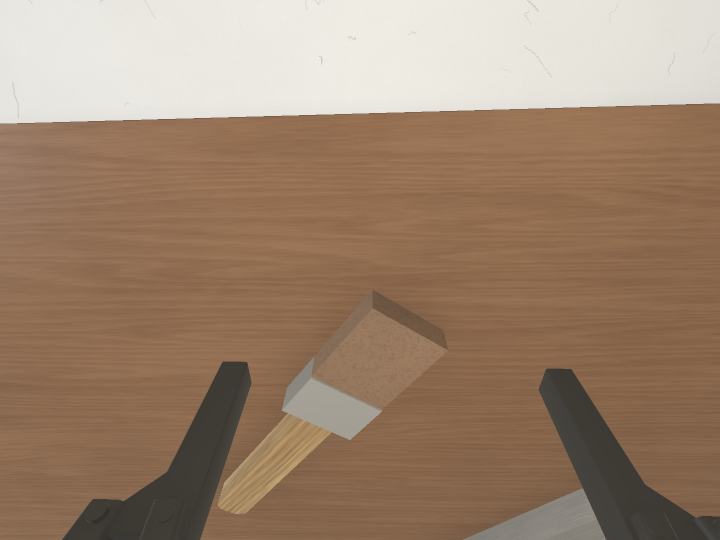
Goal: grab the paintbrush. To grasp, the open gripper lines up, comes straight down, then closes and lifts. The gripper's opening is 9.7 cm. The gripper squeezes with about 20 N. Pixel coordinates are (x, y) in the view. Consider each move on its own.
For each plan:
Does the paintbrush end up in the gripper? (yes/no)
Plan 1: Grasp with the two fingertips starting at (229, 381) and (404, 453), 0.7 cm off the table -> yes
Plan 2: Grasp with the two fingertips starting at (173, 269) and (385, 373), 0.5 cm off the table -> no
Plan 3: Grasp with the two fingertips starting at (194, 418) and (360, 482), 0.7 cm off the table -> yes
